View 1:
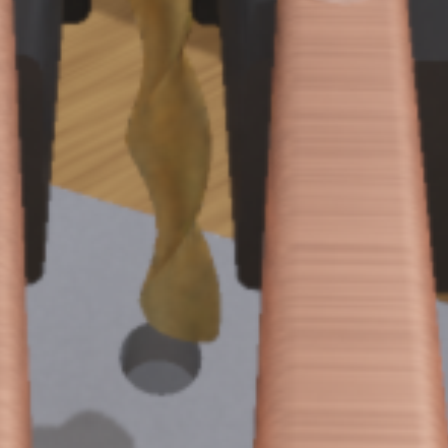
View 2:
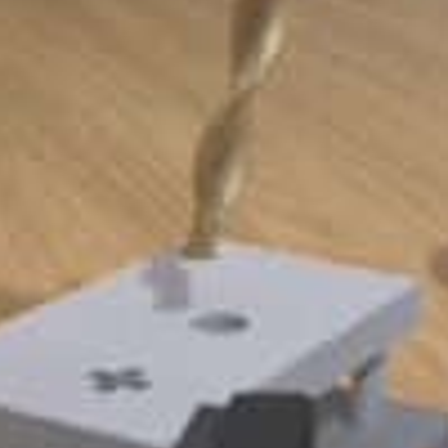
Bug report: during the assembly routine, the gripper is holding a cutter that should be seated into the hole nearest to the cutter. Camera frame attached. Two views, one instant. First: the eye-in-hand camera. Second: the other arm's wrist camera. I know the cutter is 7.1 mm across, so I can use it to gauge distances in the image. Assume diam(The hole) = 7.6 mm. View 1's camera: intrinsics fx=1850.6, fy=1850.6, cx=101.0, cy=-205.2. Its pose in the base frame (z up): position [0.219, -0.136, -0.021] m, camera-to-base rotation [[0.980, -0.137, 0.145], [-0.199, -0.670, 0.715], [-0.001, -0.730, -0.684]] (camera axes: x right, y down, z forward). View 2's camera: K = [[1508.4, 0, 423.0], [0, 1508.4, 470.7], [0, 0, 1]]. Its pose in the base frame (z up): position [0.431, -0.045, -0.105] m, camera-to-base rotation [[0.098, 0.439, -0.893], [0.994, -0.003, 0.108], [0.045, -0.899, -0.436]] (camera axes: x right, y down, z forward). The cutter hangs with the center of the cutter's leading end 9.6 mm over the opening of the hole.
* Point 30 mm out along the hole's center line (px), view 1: [168, 164]

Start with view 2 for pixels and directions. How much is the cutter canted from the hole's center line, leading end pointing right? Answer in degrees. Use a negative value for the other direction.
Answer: -15.4

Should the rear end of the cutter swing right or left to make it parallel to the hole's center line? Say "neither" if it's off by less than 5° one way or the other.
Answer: Left
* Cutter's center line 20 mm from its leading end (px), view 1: [168, 145]
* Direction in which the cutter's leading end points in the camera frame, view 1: [0.07, 0.88, 0.47]
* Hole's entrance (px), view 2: [220, 323]

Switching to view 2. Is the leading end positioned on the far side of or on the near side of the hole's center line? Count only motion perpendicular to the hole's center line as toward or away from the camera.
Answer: Near side
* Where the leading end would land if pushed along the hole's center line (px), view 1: [178, 382]
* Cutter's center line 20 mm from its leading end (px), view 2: [238, 104]
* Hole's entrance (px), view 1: [160, 357]
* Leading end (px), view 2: [197, 255]
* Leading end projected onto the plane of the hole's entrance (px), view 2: [199, 326]
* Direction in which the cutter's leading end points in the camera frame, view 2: [-0.31, 0.88, 0.37]
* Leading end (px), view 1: [181, 325]
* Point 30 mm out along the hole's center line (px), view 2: [217, 93]
